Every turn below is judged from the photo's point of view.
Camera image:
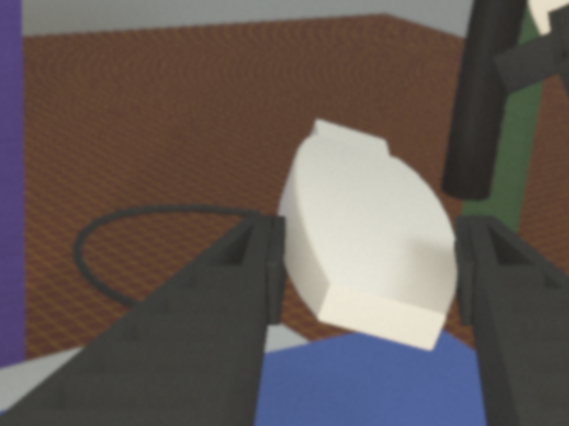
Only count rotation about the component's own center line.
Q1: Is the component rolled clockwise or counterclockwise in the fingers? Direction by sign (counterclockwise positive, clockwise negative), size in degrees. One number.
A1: -19

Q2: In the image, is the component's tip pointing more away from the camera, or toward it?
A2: away
